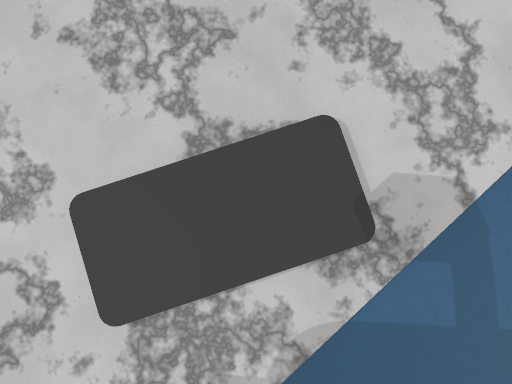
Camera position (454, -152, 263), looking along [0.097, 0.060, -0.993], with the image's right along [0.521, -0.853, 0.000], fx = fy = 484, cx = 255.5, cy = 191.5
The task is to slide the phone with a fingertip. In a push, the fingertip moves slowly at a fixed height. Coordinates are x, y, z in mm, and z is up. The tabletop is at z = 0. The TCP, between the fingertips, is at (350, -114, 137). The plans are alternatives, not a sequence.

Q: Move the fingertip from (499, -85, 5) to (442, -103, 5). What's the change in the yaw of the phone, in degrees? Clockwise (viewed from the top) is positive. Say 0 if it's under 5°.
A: -24

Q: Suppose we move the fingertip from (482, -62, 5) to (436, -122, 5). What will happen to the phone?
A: It slides, and turns counterclockwise by about 30° (seen from above).

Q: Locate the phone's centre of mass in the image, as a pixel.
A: (222, 218)

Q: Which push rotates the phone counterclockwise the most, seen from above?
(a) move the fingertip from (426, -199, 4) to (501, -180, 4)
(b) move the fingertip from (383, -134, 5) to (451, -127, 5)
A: (a)

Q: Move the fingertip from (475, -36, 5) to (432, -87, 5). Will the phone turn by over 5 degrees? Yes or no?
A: Yes
